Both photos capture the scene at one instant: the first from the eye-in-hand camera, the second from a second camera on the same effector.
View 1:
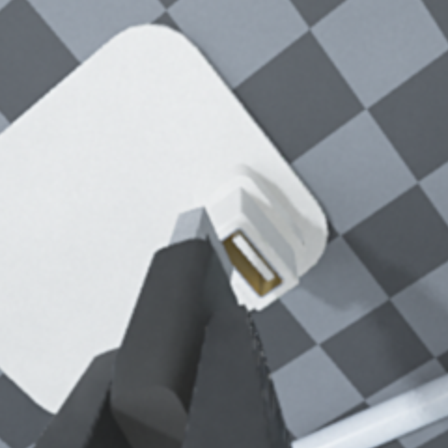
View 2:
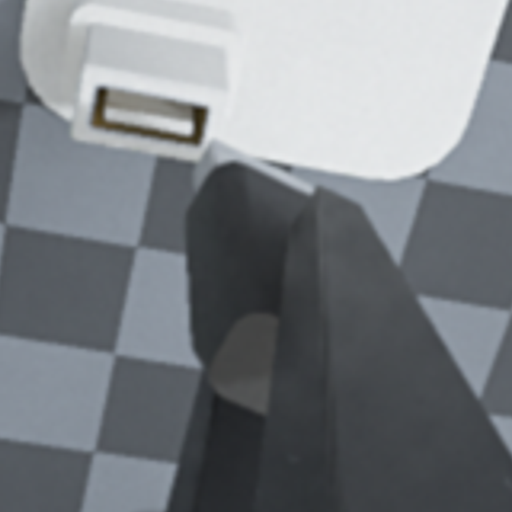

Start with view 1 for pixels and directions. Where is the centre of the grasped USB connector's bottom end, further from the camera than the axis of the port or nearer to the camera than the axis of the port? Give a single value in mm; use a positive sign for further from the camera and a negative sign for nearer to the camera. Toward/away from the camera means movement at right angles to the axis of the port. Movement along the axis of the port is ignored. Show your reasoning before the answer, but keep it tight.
View 1: leading end at (206, 242), port at (250, 263)
View 2: leading end at (252, 178), port at (150, 116)
Let g be the gap along the axis, d the offset away from view 1's camera, and s the offset to the right in view 1
s ≈ -7.1 mm
In view 1 it looks -3.5 mm out along the axis: 0.43 g + 0.9 d + 0.05 s = -3.5
In view 2 it looks 5.8 mm out along the axis: 0.42 g - 0.66 d + 0.62 s = 5.8
Solving: g = 10.7 mm, d = -8.6 mm
Answer: -8.6

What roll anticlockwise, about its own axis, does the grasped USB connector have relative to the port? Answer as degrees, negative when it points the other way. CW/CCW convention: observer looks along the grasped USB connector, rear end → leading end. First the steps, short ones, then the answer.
Across its leading end, its midline runs from (193, 246) to (220, 237)
Matched to the port, that would run from (195, 249) to (217, 234)
So it's rolled about 16° clockwise
Answer: -16

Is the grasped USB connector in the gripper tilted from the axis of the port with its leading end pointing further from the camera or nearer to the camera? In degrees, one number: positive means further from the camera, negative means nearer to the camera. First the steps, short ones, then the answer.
If it were straight, the grasped USB connector would be seen about 24° from end-on
It's seen about 29° from end-on
Its rear end leans 29 - 24 = 5° further from the camera, so its leading end points nearer to the camera
Answer: -5

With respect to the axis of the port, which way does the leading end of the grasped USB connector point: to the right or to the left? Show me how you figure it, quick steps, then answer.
Leading end at (206, 242)
30 mm back along its center line: (176, 356)
If it were straight, that would be at (199, 341)
The difference has a component of 22.4 px to the left
At about 8.11 px/mm, that's 22.4 / 8.11 = 2.8 mm
Its rear end leans asin(2.8 / 30) = 5° that way, so its leading end points to the right
Answer: Right

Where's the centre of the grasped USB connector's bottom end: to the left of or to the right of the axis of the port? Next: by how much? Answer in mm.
Left, 7.1 mm

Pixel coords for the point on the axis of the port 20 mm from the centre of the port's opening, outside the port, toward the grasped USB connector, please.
(251, 321)

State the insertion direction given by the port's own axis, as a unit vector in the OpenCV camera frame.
[0.01, -0.48, 0.88]

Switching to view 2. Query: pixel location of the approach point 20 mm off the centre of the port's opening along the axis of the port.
(146, 202)

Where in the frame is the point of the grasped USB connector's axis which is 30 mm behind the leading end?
(274, 299)

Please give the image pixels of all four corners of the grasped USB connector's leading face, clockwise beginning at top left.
(212, 135), (312, 185), (292, 220), (192, 172)

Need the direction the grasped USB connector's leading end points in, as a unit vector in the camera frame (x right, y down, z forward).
[-0.06, -0.44, 0.90]

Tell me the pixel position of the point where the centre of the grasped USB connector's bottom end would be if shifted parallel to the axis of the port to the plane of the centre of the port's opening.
(248, 134)

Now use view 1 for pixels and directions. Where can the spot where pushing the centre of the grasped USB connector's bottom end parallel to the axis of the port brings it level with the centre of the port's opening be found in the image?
(208, 215)
